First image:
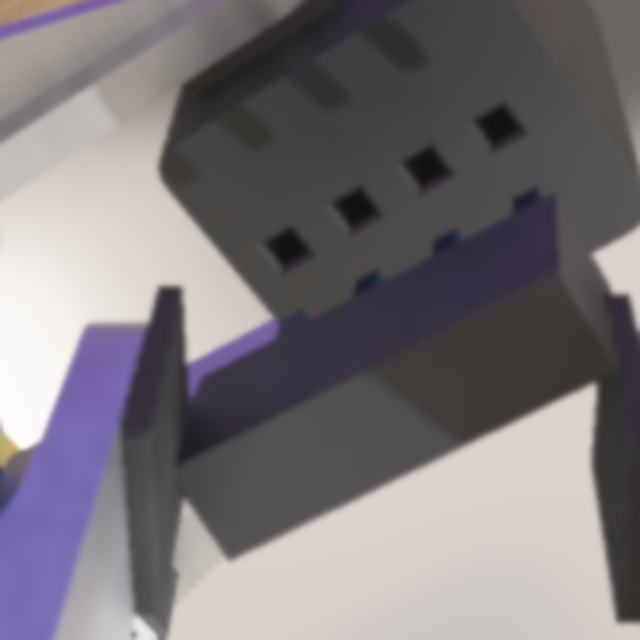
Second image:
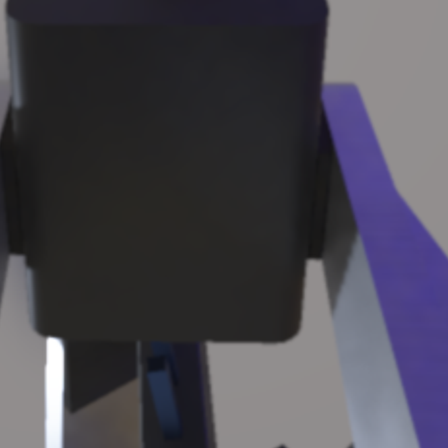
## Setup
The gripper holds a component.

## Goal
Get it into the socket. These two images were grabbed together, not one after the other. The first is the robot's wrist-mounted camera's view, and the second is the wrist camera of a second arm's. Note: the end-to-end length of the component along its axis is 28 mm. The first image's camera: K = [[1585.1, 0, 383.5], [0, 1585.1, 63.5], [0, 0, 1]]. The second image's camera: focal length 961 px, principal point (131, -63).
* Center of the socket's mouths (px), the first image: (389, 190)
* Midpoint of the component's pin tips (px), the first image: (412, 265)
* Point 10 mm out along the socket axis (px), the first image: (388, 246)
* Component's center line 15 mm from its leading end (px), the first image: (400, 340)
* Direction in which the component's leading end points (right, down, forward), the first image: [0.08, -0.28, 0.96]
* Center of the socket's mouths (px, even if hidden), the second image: (170, 234)
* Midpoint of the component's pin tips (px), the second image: (153, 289)
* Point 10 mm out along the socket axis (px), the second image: (170, 290)
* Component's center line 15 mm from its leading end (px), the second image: (170, 363)
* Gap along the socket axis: 11.0 mm
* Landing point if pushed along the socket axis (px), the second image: (153, 228)
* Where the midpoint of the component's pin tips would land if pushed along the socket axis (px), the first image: (412, 202)
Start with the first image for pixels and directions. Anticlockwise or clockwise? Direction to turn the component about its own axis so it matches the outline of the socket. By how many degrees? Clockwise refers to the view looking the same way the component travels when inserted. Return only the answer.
3 degrees anticlockwise
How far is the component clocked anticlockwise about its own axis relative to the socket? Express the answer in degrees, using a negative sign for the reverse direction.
-3
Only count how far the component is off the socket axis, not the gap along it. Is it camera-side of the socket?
No.
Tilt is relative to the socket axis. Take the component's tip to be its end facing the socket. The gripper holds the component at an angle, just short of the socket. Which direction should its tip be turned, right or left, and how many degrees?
Left, 4 degrees
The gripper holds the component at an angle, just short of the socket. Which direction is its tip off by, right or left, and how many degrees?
Right, 4 degrees
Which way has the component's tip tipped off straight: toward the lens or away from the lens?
Away from the lens, by 9°.
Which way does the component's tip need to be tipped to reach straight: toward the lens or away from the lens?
Toward the lens, by 9°.
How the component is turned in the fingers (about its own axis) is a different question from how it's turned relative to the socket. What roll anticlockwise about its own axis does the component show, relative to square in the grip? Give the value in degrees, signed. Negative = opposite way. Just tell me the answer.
+32
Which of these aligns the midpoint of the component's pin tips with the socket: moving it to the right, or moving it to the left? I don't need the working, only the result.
Left
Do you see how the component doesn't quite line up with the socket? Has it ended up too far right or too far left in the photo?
It's ended up too far right.
